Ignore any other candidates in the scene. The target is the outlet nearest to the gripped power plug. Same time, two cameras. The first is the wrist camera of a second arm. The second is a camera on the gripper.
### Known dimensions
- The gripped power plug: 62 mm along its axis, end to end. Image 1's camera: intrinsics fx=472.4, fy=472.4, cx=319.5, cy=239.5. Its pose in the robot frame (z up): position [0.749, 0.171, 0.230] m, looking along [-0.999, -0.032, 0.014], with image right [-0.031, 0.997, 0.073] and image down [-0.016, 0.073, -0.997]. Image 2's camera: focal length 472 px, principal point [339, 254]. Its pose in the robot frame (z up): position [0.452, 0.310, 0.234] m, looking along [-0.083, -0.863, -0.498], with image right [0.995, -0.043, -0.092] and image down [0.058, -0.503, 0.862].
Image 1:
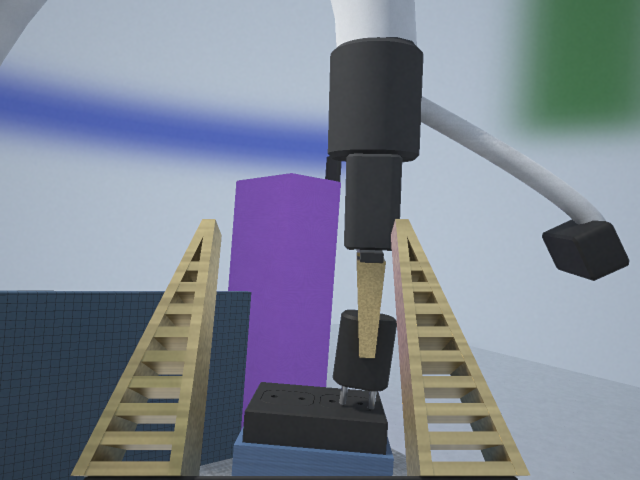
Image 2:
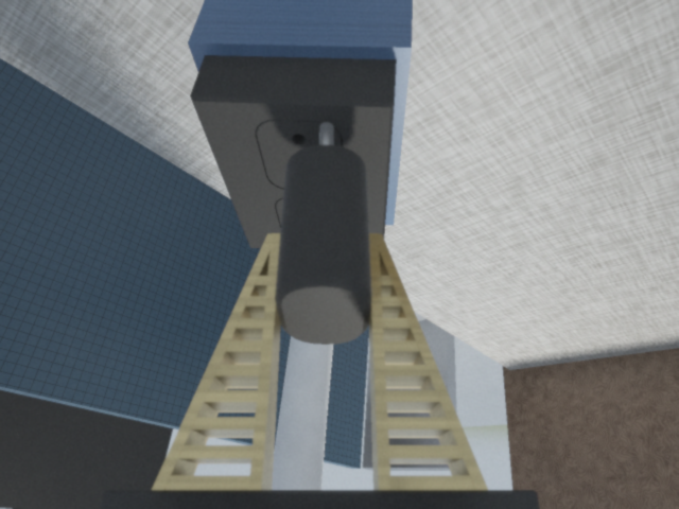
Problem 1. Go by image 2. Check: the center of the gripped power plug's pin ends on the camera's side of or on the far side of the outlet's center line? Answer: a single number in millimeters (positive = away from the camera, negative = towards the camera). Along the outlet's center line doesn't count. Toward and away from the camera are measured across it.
-8

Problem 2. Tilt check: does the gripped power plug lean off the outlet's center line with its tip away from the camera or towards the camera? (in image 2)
Away

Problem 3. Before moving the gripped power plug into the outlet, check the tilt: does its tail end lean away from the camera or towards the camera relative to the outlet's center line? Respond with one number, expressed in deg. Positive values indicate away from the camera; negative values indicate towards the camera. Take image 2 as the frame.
-4

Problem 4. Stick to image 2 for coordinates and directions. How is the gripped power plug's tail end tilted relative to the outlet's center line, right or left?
Right

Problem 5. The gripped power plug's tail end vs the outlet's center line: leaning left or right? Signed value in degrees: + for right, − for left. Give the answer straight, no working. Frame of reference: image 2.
5
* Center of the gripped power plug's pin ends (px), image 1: [356, 406]
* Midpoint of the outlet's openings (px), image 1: [346, 402]
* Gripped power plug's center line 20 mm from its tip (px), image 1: [360, 377]
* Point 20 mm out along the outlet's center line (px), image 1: [348, 373]
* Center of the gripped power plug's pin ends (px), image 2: [327, 148]
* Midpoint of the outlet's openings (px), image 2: [302, 159]
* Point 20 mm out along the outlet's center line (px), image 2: [294, 205]
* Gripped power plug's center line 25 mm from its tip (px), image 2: [326, 207]
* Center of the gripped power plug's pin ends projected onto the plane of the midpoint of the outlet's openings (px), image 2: [327, 146]
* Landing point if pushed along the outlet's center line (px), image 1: [356, 407]
